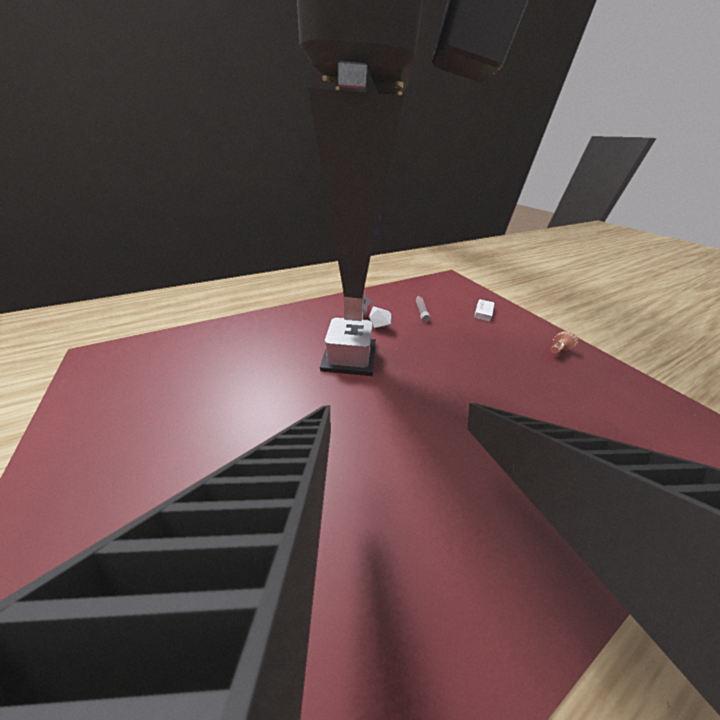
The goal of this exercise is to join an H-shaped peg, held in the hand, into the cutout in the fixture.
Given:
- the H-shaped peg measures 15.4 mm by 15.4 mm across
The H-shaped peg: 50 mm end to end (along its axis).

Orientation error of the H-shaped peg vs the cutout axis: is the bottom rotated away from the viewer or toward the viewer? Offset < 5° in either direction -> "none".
none
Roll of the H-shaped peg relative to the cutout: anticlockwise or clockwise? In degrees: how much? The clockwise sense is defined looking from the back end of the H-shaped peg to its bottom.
0.0°
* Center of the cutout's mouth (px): [354, 329]
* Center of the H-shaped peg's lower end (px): [354, 315]
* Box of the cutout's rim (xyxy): [344, 323, 364, 335]
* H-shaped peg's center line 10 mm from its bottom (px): [354, 305]
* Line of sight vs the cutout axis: 54.6°
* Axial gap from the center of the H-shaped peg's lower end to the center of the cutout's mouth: 14.4 mm
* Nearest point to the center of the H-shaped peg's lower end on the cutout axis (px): [354, 316]
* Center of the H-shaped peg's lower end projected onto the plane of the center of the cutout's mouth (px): [353, 329]
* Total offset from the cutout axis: 0.5 mm
